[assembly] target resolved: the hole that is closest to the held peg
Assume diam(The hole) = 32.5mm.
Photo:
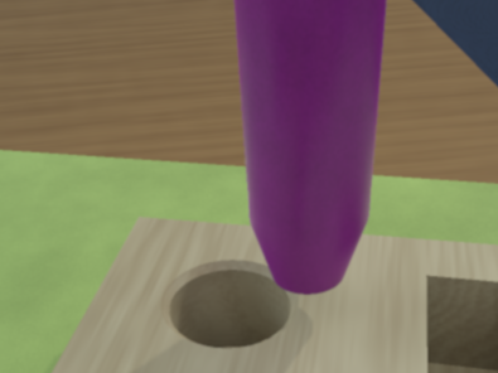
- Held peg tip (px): (308, 272)
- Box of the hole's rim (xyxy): [168, 264, 291, 342]
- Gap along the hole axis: 10 mm
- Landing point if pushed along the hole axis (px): (306, 302)
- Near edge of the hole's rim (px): (226, 342)
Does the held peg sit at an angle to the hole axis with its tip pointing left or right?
Right
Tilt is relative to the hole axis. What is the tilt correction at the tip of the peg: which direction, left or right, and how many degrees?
Left, 3°
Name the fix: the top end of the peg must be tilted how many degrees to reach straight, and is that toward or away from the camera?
2 degrees toward the camera
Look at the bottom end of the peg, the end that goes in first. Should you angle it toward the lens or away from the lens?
away
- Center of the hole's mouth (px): (229, 300)
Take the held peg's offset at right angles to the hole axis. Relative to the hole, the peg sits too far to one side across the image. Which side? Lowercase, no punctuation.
right
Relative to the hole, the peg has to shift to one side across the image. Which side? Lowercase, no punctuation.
left
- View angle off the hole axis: 51 deg
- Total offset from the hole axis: 20 mm
